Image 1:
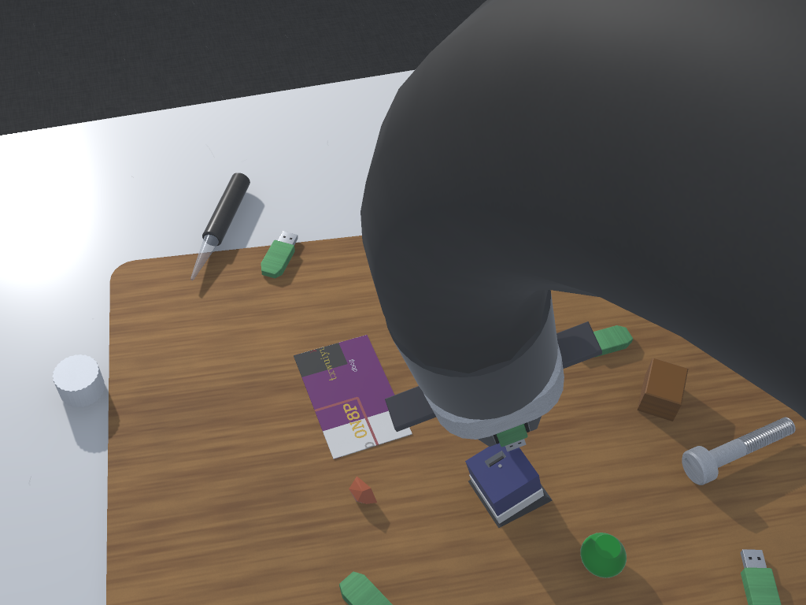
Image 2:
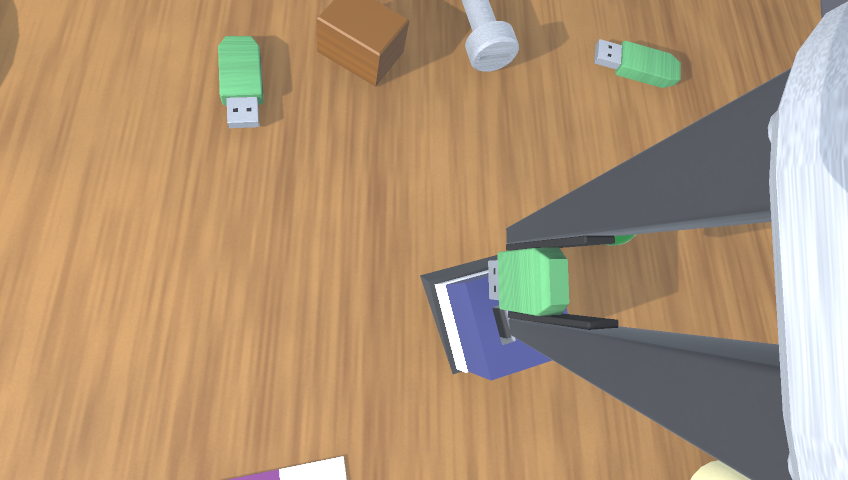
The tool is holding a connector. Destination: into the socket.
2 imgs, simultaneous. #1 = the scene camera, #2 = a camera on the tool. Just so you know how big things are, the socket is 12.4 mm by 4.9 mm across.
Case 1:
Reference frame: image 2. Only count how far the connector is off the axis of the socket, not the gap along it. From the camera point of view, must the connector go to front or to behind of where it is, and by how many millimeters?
To behind, 3.8 mm

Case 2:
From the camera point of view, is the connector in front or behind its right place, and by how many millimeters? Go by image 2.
In front, 3.8 mm

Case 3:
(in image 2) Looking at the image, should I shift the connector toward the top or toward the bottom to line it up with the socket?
Shift it toward the bottom of the image.

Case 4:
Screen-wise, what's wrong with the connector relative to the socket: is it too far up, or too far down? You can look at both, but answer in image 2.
It's too far up on the screen.

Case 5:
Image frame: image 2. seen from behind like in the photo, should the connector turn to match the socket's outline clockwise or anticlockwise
anticlockwise

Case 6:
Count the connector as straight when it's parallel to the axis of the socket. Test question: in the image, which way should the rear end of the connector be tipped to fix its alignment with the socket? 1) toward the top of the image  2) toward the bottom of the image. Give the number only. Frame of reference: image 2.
1

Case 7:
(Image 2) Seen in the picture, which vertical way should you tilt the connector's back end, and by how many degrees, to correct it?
Up, 3°
